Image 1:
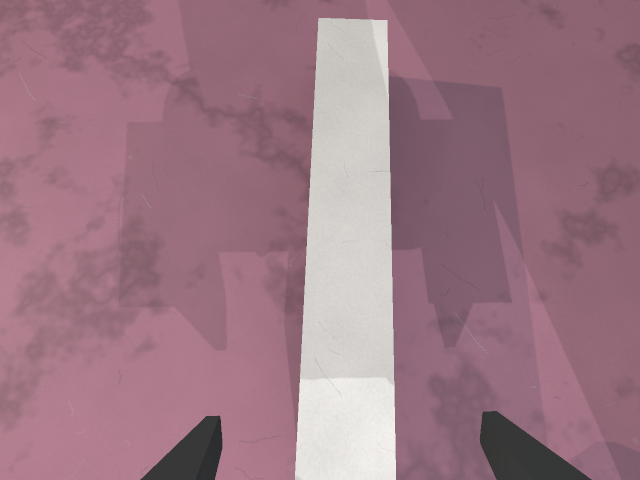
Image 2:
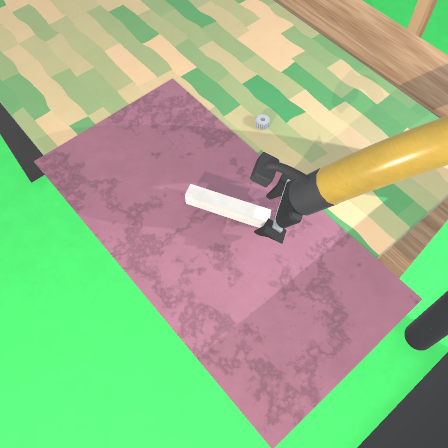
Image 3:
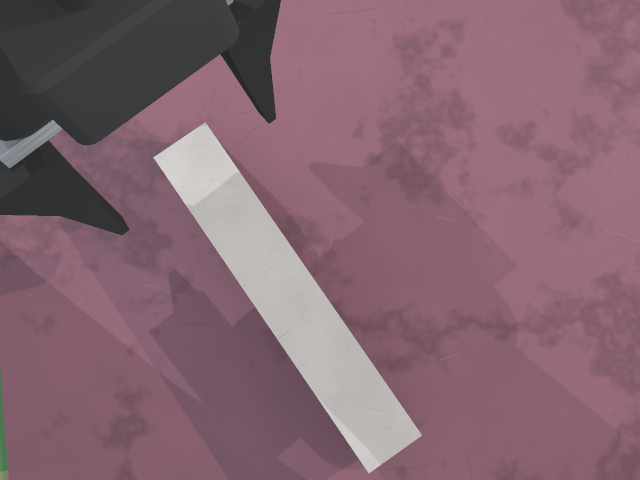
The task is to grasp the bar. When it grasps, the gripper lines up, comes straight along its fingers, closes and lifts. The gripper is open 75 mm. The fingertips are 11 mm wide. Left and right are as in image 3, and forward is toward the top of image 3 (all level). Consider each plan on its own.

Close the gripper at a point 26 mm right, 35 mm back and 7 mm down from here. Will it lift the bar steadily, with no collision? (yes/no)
yes

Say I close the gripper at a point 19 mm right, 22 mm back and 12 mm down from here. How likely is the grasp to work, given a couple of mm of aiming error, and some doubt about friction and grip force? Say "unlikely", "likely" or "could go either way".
likely

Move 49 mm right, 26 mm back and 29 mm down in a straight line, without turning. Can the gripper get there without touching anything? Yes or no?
No

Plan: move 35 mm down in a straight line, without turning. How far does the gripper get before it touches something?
About 21 mm

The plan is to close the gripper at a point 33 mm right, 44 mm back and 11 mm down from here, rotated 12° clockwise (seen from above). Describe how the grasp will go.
It's held firmly, and lifts cleanly.

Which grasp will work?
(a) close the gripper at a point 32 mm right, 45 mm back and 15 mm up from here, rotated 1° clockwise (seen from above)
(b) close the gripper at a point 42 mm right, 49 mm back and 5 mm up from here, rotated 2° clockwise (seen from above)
(b)

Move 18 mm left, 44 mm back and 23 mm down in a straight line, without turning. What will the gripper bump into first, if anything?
The bar

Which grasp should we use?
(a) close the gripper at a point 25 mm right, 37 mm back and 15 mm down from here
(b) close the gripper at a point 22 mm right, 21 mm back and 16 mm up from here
(a)

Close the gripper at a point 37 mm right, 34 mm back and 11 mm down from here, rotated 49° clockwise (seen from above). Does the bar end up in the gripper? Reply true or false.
false

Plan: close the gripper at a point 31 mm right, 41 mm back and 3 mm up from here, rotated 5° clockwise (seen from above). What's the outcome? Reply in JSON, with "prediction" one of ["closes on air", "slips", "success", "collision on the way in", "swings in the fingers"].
{"prediction": "success"}
